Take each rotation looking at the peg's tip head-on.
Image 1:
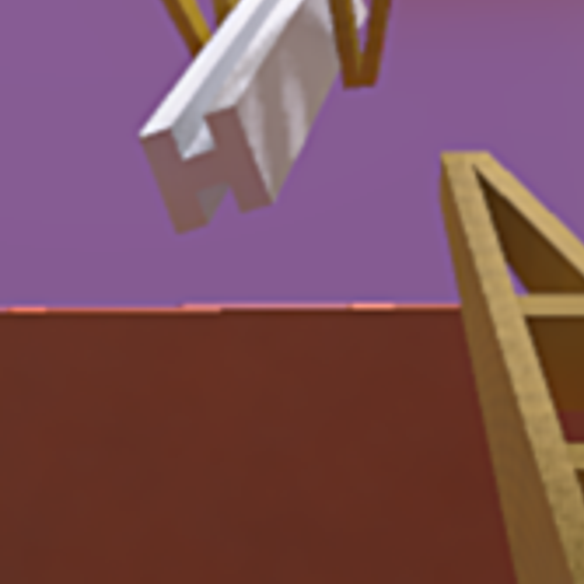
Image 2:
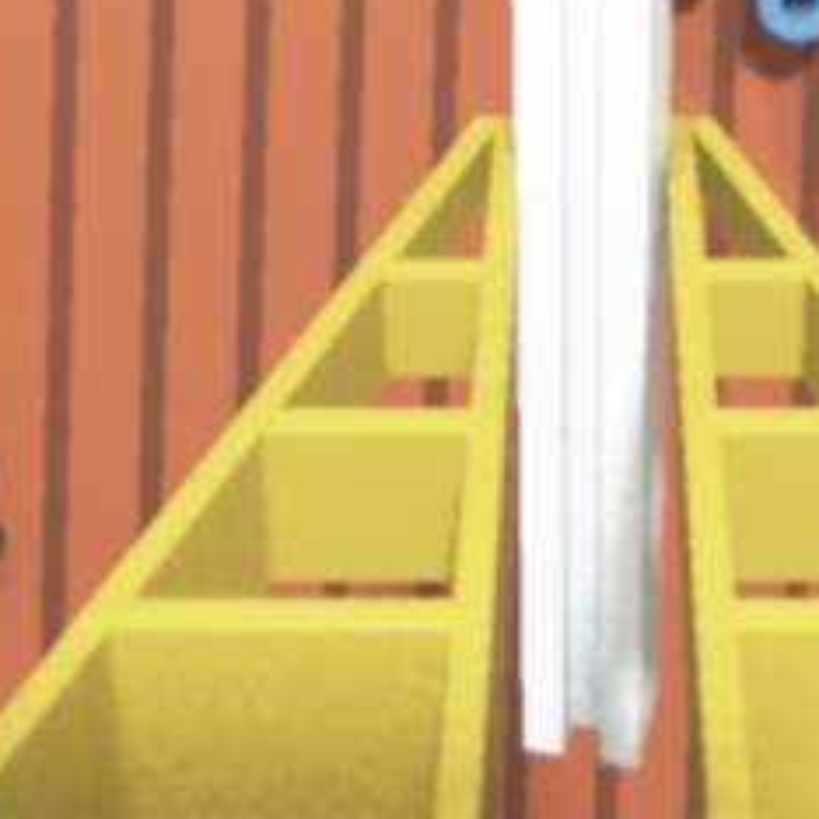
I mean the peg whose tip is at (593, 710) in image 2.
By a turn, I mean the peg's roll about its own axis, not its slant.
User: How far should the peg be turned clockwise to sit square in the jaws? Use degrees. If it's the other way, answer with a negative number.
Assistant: 12
